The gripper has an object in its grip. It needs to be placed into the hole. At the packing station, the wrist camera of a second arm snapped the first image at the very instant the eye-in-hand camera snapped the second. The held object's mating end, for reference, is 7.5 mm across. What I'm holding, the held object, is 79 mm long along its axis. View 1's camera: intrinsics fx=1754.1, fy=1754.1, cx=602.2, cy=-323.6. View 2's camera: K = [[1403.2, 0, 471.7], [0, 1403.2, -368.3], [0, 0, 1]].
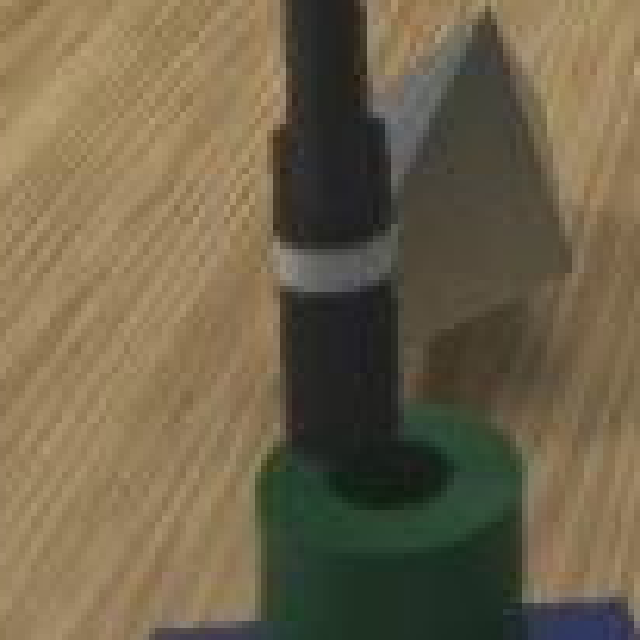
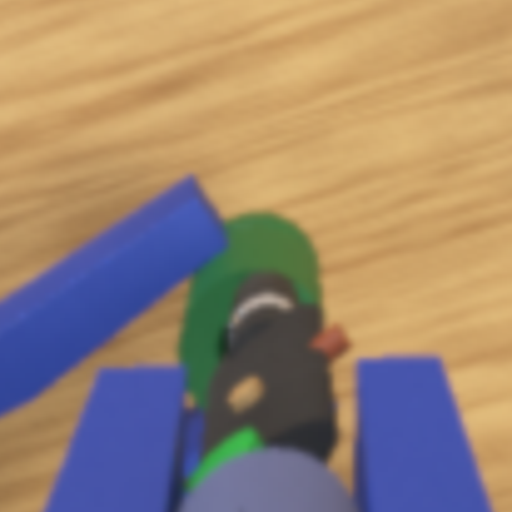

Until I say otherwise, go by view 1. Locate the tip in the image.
(343, 431)
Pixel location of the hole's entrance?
(391, 472)
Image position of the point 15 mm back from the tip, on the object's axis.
(333, 206)
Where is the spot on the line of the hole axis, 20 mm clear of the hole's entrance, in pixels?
(390, 167)
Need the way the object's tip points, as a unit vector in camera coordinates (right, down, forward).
[0.03, 1.00, 0.08]
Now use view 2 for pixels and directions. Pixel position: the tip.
(266, 304)
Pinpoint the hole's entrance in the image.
(252, 347)
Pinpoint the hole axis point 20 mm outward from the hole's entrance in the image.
(248, 422)
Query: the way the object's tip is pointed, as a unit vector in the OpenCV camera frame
[-0.14, 0.18, 0.97]
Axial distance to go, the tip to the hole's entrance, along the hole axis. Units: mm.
0.7 mm
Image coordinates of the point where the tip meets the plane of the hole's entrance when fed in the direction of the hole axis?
(266, 302)
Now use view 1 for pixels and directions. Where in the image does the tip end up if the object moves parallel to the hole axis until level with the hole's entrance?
(343, 441)
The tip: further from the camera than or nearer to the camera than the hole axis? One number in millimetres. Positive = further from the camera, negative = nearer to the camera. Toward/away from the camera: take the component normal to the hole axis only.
3.9
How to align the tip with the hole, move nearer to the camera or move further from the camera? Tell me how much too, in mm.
3.9 mm nearer
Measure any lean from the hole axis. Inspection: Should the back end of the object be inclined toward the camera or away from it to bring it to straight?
The back end should be inclined 2.3° toward the camera.
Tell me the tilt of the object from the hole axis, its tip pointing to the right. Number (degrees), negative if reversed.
2.3
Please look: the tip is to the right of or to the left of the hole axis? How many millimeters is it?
3.0 mm left
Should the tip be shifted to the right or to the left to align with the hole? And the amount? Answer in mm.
3.0 mm right
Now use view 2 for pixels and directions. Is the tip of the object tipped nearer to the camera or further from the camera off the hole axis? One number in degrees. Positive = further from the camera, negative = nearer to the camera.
3.2
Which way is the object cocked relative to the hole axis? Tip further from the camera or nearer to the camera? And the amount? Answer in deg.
3.2° further
